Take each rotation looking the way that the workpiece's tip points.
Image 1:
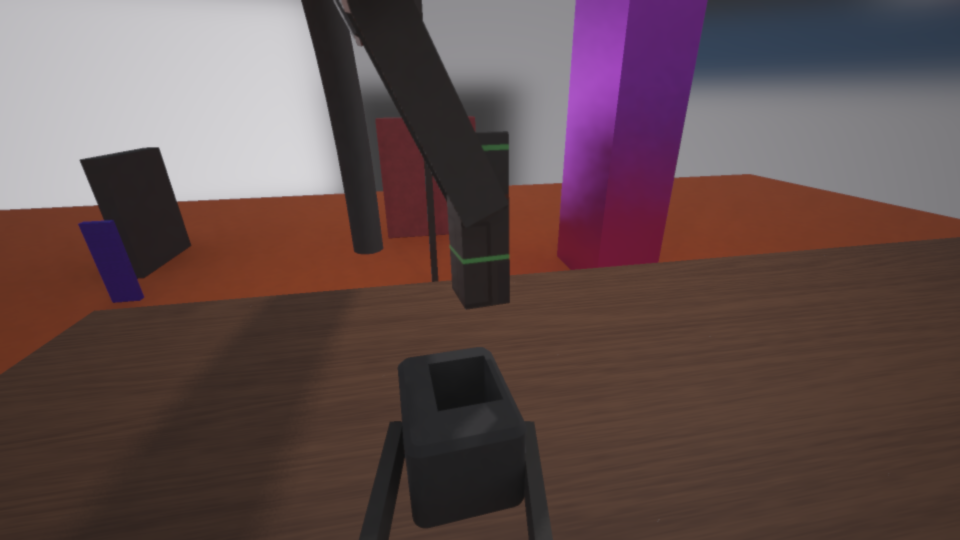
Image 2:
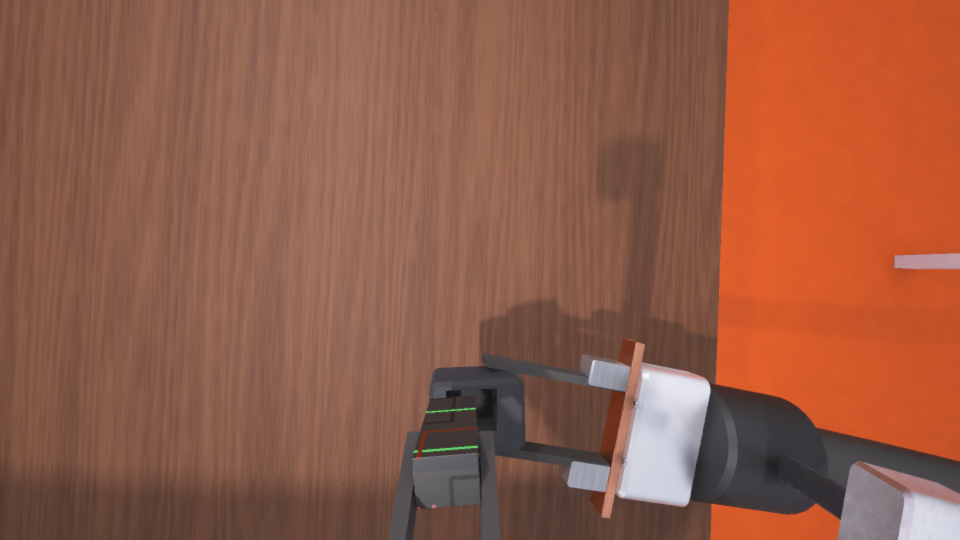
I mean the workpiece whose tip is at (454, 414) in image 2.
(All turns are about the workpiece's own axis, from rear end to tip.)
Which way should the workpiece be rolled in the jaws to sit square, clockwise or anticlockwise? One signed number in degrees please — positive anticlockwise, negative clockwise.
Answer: -4
